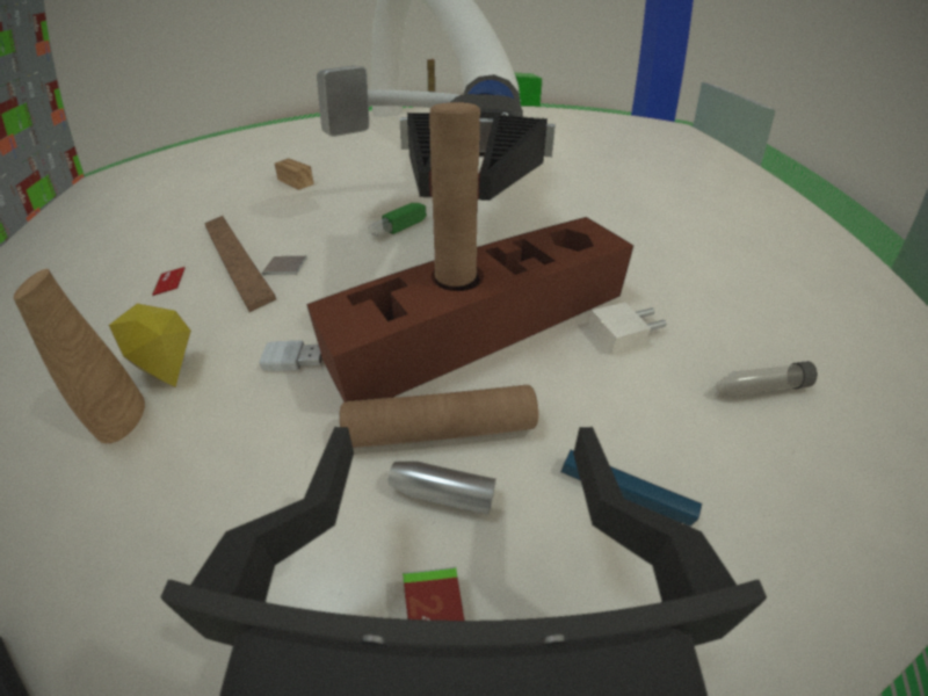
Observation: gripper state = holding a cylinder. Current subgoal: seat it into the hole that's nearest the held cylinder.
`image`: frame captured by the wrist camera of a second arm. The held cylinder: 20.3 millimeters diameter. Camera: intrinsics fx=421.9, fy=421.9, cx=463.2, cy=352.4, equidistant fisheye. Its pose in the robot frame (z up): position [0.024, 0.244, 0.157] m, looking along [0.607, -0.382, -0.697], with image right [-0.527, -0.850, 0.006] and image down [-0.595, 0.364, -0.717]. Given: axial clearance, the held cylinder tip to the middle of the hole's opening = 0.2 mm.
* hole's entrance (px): (457, 275)
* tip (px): (455, 276)
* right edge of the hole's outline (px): (480, 275)
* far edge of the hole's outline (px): (457, 263)
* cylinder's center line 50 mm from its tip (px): (455, 181)
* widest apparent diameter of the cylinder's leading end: 36 px
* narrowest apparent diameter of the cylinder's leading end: 20 px
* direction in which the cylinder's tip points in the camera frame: [-0.01, 0.72, 0.70]
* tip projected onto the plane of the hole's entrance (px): (455, 276)
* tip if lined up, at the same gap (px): (457, 275)
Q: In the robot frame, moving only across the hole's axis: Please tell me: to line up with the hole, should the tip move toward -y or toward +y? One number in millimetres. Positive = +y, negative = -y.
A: -1.0
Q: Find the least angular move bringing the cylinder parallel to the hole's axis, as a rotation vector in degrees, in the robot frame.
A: [0, 0, 0]
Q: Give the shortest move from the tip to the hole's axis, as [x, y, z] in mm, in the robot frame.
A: [-0.3, -1.0, 0.0]
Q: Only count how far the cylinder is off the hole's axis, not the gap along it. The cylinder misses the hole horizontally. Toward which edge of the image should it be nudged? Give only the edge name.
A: right
